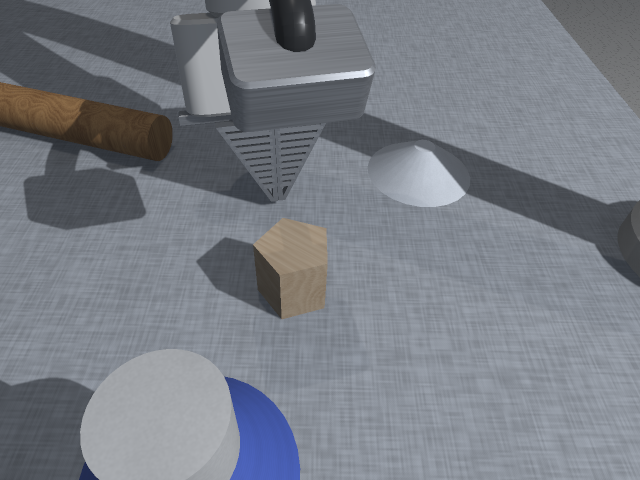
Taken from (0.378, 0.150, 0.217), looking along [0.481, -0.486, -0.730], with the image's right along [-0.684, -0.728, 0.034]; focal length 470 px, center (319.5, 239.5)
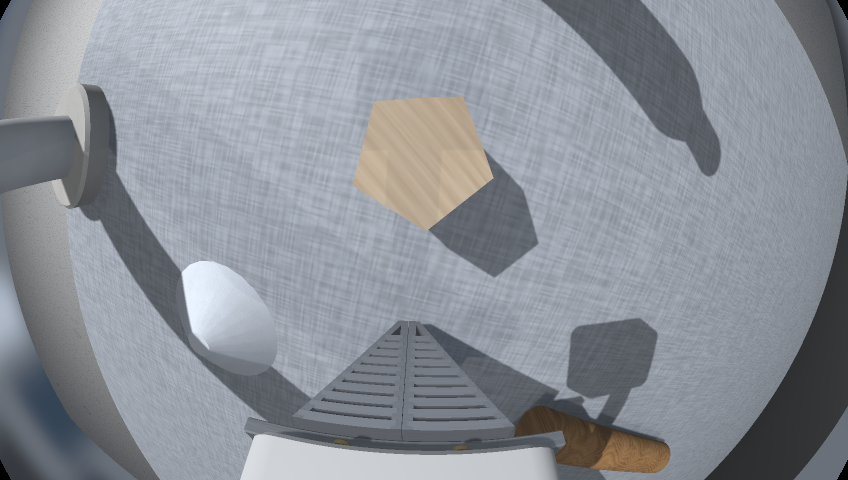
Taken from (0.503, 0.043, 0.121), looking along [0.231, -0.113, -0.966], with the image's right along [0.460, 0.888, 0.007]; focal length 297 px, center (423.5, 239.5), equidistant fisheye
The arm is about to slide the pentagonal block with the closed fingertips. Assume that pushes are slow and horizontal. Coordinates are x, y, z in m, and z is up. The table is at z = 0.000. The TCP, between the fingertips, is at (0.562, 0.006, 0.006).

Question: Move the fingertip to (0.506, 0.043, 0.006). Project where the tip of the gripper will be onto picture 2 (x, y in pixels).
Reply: (425, 171)

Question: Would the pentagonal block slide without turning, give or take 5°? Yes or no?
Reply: No
